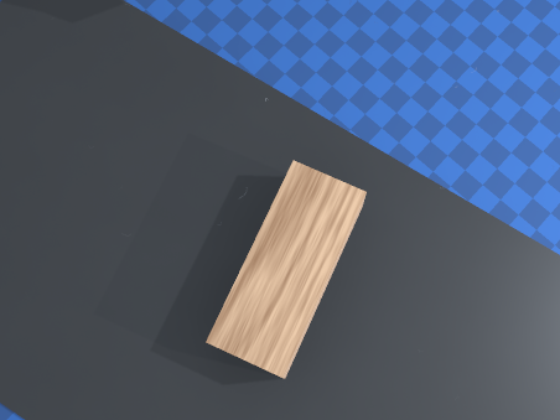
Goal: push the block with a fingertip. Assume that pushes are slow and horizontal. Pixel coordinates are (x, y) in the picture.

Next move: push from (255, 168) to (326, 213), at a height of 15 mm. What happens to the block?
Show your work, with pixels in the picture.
In the picture, it goes mostly right.
The center of mass is at (289, 269).
The push's line passes above the center of mass.
Pushing right, above the center of mass, turns it clockwise.
Answer: It slides, and turns clockwise by about 30° (seen from above).
